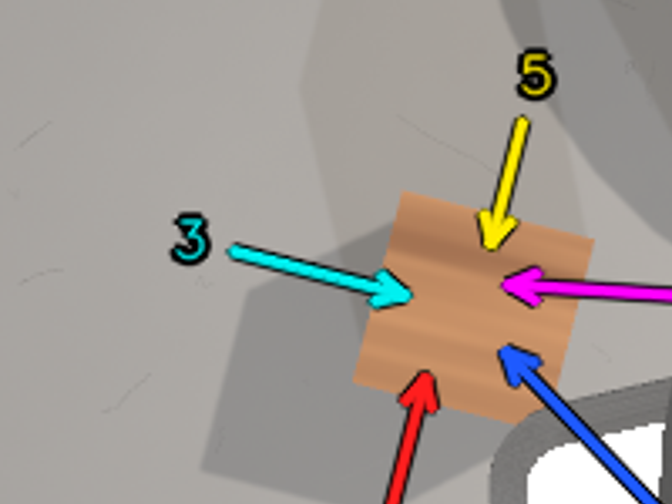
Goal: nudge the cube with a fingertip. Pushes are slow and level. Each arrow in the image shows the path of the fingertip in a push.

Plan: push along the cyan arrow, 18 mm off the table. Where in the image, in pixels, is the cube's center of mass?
(477, 315)

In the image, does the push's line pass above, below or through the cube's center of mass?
Through it

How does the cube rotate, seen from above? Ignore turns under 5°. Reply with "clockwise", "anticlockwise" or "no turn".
no turn
